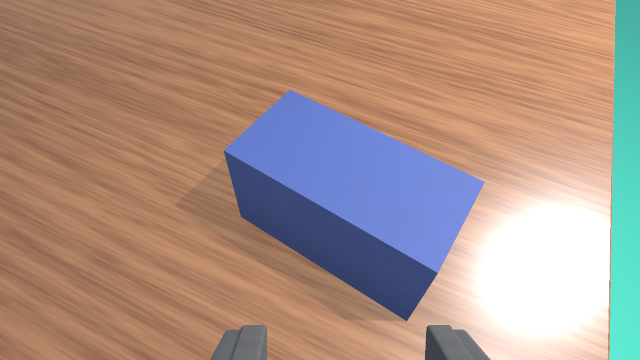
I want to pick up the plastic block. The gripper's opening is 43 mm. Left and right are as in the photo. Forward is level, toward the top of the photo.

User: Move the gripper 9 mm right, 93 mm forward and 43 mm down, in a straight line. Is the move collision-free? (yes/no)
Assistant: no

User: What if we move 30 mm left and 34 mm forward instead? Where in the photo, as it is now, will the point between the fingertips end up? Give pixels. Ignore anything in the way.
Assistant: (250, 245)

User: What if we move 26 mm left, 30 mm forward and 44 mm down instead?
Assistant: (271, 305)

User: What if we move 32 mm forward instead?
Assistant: (342, 252)

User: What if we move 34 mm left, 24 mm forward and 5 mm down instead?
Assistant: (236, 281)

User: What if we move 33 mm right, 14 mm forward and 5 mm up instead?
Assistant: (461, 303)
